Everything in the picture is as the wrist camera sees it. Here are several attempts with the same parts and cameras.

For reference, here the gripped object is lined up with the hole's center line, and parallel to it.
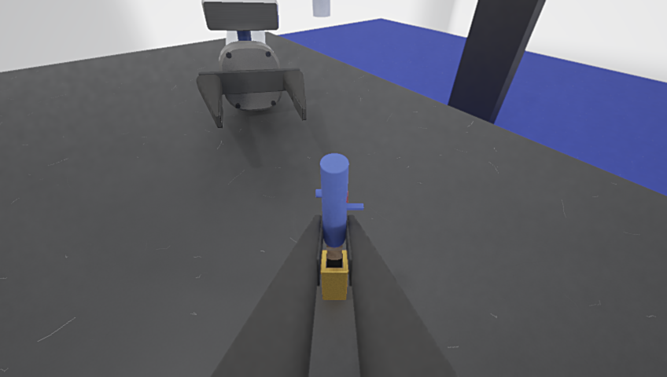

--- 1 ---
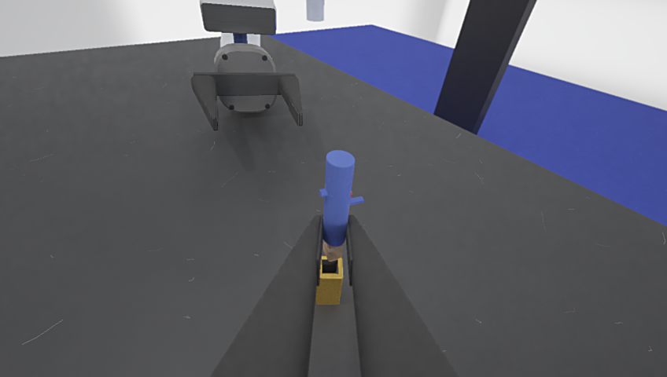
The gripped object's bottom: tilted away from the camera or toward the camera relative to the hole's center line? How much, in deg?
Toward, 3 deg
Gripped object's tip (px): (332, 258)
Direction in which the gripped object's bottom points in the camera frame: [-0.06, 0.79, 0.62]
